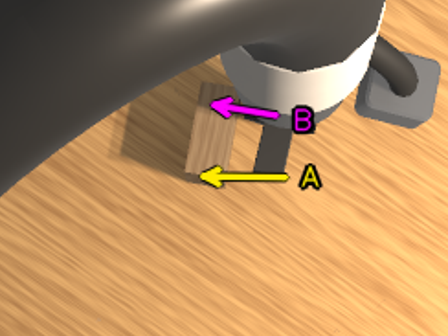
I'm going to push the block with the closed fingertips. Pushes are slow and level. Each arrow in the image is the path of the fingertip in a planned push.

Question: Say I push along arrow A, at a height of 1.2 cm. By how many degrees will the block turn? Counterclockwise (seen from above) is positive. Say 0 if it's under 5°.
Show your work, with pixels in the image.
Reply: The push goes from [285, 177] to [204, 176].
In the image, it goes mostly left.
The center of mass is at [213, 135].
The push's line passes below the center of mass.
Pushing left, below the center of mass, turns it clockwise.
Answer: -35
